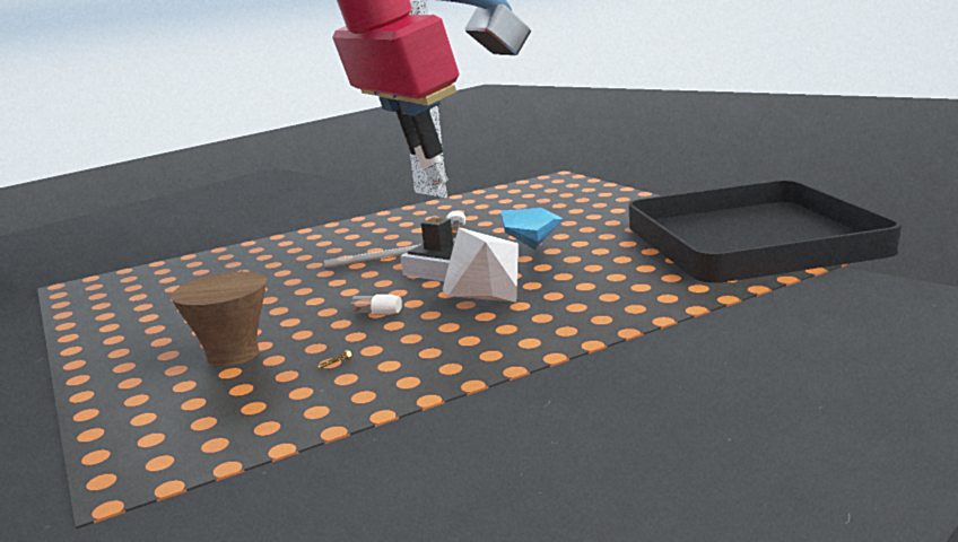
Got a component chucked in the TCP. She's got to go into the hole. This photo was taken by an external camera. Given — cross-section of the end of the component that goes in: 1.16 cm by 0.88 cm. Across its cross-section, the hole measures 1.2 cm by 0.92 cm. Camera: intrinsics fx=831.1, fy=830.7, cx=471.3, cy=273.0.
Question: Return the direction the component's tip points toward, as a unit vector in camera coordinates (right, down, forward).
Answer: [0.43, 0.90, 0.07]
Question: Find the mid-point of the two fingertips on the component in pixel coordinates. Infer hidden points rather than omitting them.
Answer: [427, 153]
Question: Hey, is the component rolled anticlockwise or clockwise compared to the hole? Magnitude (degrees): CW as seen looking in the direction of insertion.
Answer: Hard to tell from this view: somewhere between 23 deg clockwise and 11 deg anticlockwise. I'd look again from closer, or from another side.
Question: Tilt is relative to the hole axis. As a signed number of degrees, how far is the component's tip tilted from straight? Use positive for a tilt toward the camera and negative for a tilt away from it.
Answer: +16°
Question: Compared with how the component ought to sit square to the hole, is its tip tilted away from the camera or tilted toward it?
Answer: Toward it
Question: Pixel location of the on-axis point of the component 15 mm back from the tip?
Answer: [432, 165]
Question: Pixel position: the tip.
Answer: [440, 183]
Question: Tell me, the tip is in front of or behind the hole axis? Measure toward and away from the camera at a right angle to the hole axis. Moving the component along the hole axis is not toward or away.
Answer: Behind
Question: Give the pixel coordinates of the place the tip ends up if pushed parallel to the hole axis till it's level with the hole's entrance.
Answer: [444, 214]
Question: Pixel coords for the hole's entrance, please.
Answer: [435, 220]
